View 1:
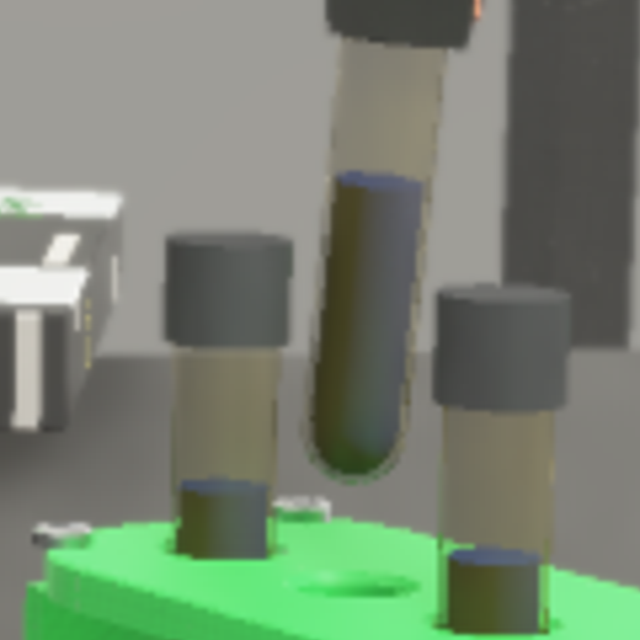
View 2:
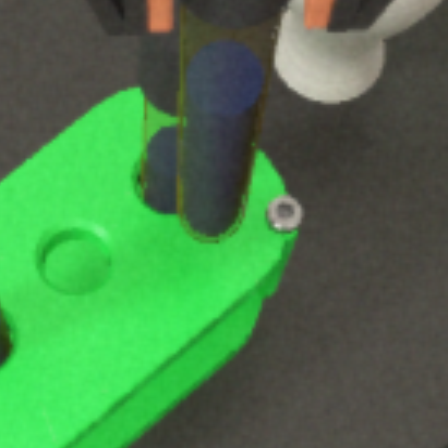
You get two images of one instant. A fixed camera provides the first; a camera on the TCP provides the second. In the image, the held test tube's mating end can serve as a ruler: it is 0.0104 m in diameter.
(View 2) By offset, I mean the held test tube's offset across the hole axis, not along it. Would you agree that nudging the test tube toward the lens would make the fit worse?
No
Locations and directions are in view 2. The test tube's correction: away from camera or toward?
Toward the camera.
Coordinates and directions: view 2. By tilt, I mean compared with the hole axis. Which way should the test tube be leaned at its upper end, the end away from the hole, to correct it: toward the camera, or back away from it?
Back away from it
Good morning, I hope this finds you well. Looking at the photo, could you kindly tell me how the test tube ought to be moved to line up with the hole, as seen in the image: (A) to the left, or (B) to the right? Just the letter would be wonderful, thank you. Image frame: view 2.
A
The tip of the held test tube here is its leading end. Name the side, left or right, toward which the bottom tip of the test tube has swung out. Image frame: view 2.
right
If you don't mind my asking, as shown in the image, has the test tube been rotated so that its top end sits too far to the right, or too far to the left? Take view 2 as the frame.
Its top end sits 4° too far to the left.
